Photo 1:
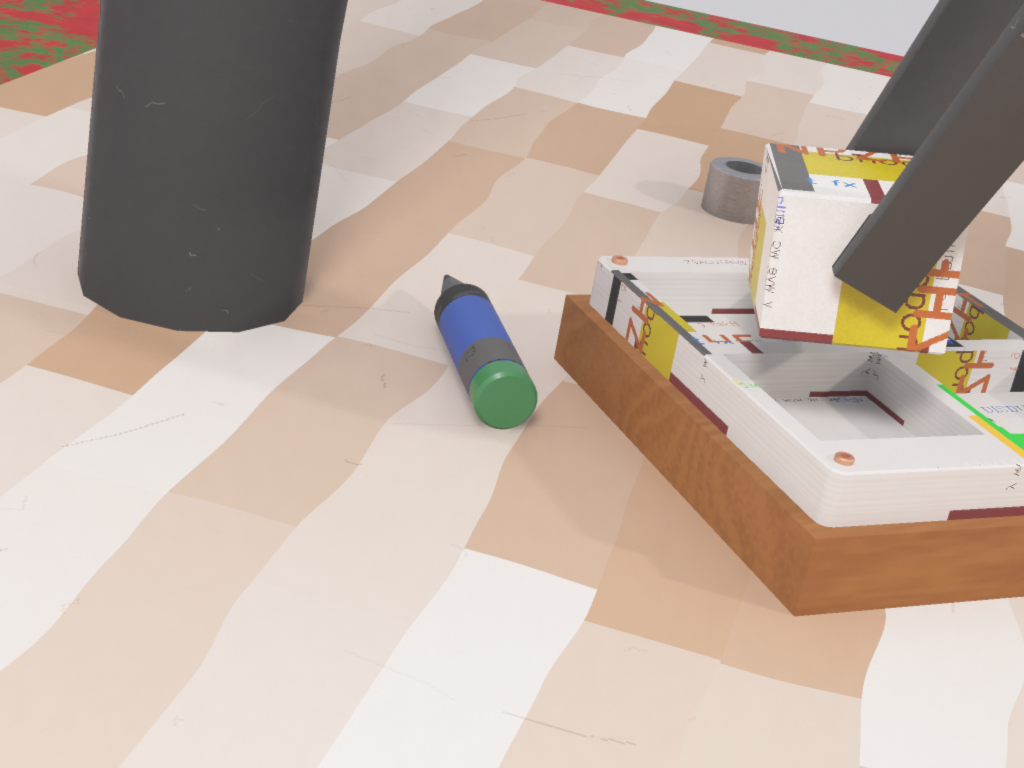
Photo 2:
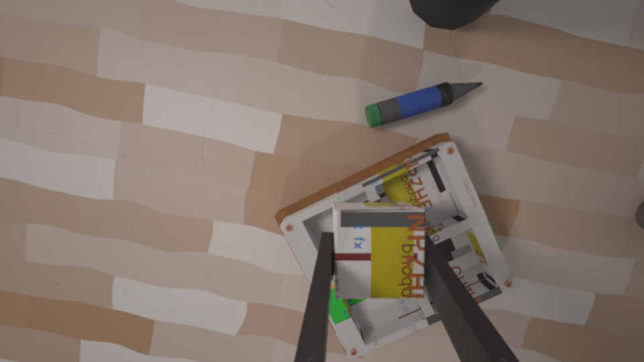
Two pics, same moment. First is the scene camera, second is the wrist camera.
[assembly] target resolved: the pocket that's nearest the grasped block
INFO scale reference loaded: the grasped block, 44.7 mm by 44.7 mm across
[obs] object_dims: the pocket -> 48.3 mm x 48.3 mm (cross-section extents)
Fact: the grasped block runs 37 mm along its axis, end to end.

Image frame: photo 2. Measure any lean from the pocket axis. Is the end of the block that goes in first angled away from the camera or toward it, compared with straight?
away
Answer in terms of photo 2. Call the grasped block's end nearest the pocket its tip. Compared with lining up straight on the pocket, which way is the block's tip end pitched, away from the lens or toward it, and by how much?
Away from the lens, 5°
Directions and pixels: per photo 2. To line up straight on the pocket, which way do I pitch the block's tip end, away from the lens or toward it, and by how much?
Toward the lens, 5°
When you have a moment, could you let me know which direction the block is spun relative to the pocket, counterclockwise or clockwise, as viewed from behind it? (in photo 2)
Clockwise
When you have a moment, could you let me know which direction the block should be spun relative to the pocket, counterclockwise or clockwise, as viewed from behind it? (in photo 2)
Counterclockwise
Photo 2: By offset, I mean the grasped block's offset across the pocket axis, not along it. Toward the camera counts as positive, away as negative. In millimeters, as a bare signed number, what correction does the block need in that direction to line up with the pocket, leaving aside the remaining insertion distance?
-1
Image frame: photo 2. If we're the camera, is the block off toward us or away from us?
toward us
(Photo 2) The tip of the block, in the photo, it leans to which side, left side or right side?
left
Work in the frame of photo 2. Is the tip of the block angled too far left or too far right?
Too far left
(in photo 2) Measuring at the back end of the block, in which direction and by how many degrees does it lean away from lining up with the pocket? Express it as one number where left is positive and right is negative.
-2°
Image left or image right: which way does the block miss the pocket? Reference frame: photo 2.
Image right
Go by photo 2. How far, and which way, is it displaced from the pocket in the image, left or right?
12 mm right
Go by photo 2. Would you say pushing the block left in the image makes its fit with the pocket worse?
No
